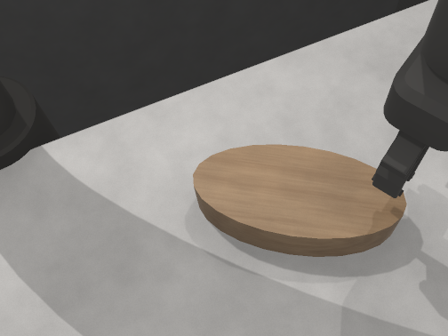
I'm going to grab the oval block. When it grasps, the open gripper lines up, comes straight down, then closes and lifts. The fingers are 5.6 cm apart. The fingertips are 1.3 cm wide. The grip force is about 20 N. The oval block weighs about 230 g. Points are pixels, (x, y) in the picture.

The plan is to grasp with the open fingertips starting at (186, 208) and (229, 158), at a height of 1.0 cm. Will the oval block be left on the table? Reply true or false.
true
